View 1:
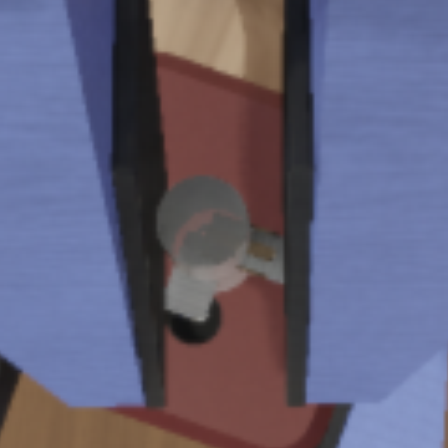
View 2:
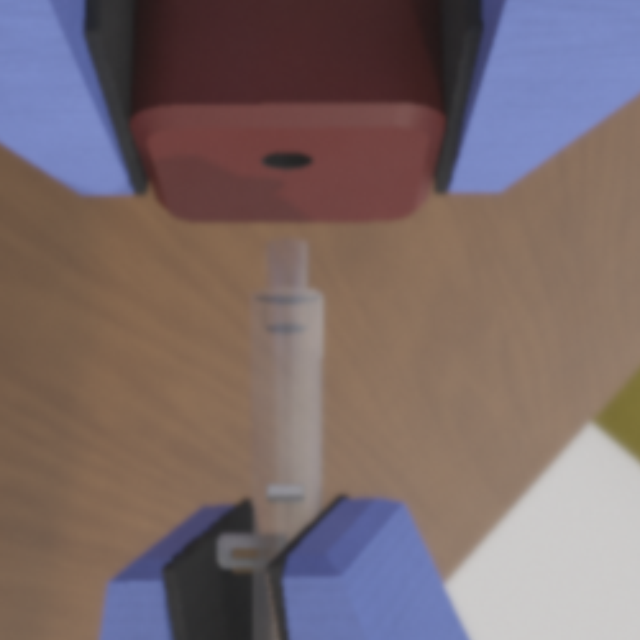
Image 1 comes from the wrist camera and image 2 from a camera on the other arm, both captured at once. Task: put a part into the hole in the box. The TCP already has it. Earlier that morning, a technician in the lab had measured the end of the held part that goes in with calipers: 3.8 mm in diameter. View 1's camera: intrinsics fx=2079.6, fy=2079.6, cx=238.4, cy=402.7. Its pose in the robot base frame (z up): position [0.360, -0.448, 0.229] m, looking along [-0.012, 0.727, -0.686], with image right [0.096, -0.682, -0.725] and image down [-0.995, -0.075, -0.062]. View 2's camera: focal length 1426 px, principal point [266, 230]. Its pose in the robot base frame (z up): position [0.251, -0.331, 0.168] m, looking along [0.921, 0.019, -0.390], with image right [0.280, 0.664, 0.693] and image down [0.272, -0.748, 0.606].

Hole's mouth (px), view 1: [194, 316]
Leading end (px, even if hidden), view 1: [215, 254]
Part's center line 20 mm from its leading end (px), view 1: [209, 239]
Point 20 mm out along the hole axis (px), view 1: [185, 311]
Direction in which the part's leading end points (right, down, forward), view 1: [0.01, -0.02, 1.00]
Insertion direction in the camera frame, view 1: [0.01, -0.02, 1.00]
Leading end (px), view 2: [286, 244]
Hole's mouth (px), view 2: [287, 160]
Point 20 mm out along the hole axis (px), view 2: [287, 386]
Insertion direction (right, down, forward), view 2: [0.00, -0.96, 0.29]
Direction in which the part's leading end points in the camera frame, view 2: [0.00, -0.96, 0.29]
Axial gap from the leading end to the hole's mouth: 6.1 mm
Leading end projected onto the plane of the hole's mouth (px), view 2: [286, 180]
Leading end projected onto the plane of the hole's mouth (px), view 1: [216, 257]
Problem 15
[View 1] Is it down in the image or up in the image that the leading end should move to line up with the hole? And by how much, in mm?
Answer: Down, 4.8 mm
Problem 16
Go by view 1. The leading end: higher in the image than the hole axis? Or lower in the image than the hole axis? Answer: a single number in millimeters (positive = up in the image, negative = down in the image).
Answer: 4.8
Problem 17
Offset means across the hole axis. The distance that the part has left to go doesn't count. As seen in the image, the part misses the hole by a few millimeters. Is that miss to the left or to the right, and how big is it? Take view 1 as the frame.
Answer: To the right, 1.8 mm
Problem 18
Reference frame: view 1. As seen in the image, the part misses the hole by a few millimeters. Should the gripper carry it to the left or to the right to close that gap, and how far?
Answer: To the left, 1.8 mm
